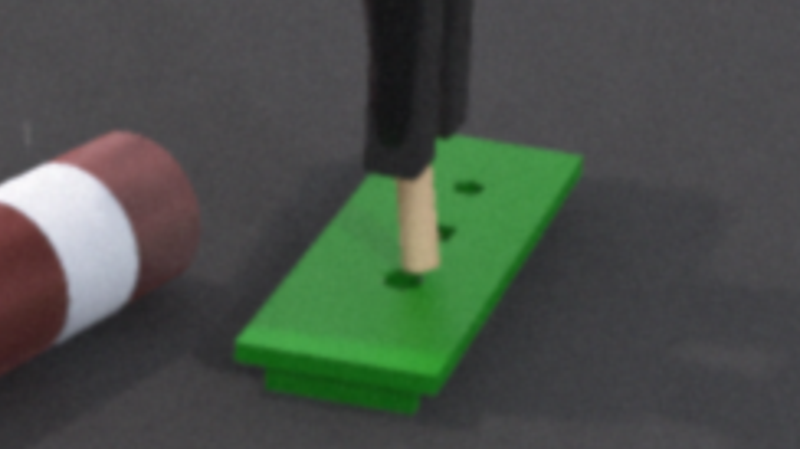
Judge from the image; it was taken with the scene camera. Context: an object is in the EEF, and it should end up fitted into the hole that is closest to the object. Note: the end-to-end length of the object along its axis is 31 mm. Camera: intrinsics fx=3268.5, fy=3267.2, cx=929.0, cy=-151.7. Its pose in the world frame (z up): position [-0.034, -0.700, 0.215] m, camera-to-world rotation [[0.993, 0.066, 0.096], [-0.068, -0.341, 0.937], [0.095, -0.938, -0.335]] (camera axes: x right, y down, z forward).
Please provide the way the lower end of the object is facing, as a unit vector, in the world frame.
[0.12, -0.09, -0.99]

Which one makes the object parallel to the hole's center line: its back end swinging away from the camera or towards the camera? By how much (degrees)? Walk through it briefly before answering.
Lower end at [420, 264]
10 mm back along its center line: [415, 195]
If it were straight, that would be at [424, 197]
The difference has a component of 3.1 px away from the camera
At about 3.32 px/mm, that's 3.1 / 3.32 = 0.9 mm
Its back end leans asin(0.9 / 10) = 5° that way, so its lower end points towards the camera
=> 5 degrees towards

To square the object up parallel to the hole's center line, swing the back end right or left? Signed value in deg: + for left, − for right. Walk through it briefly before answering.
Lower end at [420, 264]
10 mm back along its center line: [415, 195]
If it were straight, that would be at [424, 197]
The difference has a component of 8.7 px left
At about 7.56 px/mm, that's 8.7 / 7.56 = 1.2 mm
Its back end leans asin(1.2 / 10) = 7° that way, so its lower end points right
=> -7

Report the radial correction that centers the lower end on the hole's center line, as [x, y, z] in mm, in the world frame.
[-2.3, -1.5, 0.0]

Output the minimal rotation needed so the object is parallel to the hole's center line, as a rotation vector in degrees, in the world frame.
[5, 7, 0]

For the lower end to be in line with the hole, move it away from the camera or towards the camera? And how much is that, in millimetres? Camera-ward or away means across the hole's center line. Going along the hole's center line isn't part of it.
1.4 mm towards
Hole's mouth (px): [402, 279]
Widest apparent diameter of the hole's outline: 38 px
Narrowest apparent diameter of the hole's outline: 18 px
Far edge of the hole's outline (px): [402, 270]
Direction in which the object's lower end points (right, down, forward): [0.03, 0.96, 0.26]
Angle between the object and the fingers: 9 degrees
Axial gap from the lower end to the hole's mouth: 1.5 mm
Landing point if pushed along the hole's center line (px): [420, 274]
